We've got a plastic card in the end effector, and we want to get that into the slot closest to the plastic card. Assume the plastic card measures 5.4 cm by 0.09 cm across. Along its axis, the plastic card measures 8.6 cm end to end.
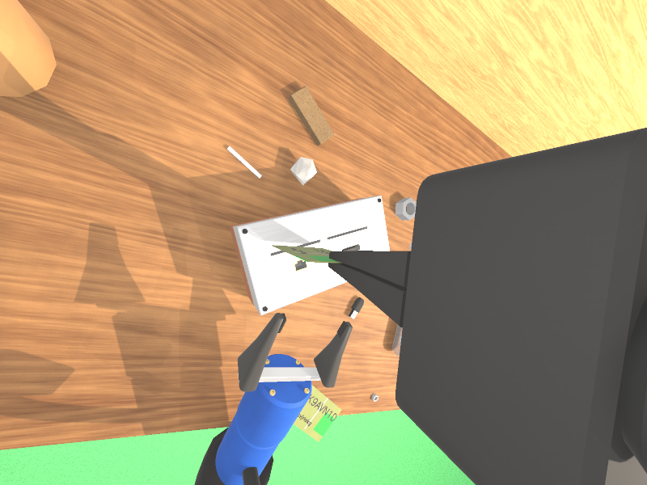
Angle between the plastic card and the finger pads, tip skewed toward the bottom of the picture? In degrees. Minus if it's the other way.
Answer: -1

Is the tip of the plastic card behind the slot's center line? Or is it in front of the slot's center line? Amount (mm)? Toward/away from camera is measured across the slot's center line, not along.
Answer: 1.0 mm in front

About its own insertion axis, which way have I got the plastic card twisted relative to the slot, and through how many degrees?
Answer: Clockwise, through 18 degrees.

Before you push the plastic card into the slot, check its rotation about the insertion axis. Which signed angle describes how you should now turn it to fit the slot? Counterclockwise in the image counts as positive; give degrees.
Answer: +18°

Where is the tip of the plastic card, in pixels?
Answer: (298, 246)

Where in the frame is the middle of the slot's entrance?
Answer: (296, 247)

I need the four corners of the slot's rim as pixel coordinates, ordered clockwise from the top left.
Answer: (270, 253), (320, 239), (320, 241), (270, 256)

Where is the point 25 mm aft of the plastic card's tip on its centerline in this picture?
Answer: (308, 250)

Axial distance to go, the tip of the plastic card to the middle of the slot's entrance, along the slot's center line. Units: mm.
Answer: Hard to tell from this far: about 2 to 28 mm. A closer look would settle it.

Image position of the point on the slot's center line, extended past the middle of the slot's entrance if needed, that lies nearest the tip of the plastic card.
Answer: (299, 247)

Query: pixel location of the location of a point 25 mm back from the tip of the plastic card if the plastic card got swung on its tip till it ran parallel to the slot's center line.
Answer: (308, 249)

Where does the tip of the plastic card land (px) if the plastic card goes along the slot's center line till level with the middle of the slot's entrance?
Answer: (296, 246)
